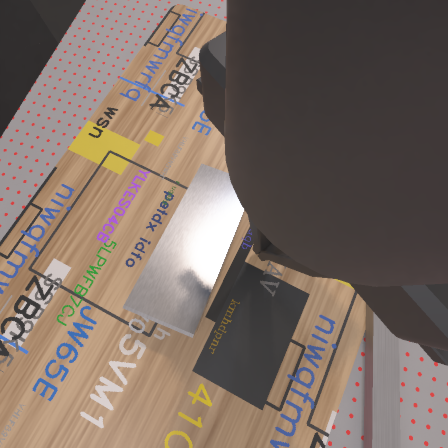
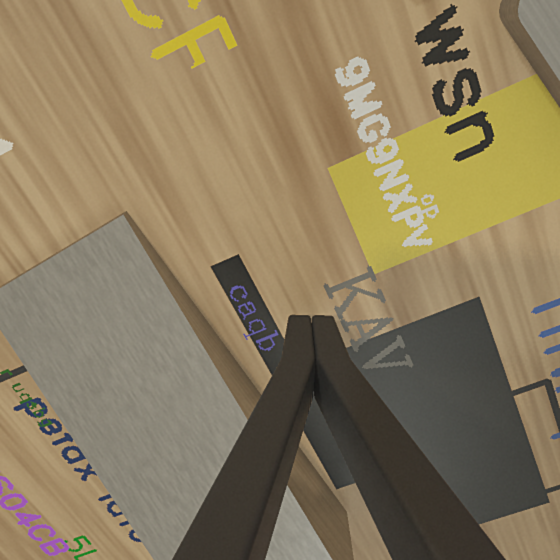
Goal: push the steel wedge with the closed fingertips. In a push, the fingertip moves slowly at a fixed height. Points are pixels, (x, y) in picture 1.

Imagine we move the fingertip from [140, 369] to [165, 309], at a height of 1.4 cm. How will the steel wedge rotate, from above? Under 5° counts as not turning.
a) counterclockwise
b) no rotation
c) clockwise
b
